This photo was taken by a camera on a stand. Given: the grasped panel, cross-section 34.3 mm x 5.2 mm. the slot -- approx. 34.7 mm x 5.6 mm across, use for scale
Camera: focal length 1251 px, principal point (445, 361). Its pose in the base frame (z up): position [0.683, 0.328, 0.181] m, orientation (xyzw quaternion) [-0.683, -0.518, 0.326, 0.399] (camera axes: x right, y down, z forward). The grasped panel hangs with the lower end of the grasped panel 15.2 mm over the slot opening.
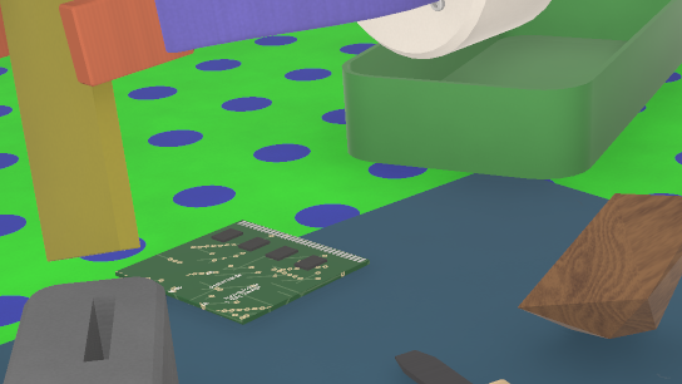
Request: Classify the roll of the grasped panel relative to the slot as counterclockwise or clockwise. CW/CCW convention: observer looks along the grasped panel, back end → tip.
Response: Counterclockwise
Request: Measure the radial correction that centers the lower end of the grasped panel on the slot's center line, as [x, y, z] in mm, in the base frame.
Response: [7.5, -0.6, 0.0]
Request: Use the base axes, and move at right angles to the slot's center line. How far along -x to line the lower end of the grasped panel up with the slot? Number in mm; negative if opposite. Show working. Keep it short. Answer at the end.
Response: Move right ≈ -1.0 mm, along [-0.06, 1.00, 0.00]
Move farther from the camera ≈ -7.5 mm, along [-1.00, -0.06, 0.00]
x: -1.0 × -0.06 + -7.5 × -1.0 = 7.6 mm
Answer: -7.6
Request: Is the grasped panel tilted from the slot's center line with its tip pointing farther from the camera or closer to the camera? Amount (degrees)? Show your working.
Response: If it were straight, the grasped panel would be seen about 68° from end-on
It's seen about 90° from end-on
Its back end leans 90 - 68 = 22° farther from the camera, so its tip points closer to the camera
Answer: 22° closer
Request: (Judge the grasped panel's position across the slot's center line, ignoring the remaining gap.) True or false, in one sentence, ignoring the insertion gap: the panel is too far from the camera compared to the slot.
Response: True, it is too far from the camera.
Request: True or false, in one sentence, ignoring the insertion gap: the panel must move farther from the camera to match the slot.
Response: False, it must not move farther from the camera.
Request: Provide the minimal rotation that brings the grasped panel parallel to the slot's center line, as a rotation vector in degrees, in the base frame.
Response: [-1, 22, 0]
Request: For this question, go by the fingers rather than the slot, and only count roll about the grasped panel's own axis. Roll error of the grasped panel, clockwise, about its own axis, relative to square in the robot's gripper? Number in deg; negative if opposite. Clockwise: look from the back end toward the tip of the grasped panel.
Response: -2
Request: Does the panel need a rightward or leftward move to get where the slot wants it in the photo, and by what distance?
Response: Leftward, 1.0 mm
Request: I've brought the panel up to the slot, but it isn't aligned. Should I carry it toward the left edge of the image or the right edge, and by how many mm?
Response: The left edge, 1.0 mm
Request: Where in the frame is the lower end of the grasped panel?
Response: (92, 255)
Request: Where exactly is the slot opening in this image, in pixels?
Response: (100, 327)
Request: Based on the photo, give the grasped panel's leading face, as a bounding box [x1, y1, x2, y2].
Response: [47, 247, 140, 261]
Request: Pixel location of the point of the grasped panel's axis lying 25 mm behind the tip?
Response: (73, 148)
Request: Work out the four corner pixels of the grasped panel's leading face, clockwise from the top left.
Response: (47, 261), (120, 250), (140, 247), (66, 259)
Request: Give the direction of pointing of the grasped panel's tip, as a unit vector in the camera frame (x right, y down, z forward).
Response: [0.14, 0.98, 0.12]
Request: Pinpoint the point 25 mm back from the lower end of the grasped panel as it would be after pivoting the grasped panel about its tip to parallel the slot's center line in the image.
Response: (74, 152)
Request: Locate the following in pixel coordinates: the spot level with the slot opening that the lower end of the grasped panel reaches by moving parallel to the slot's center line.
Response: (102, 313)
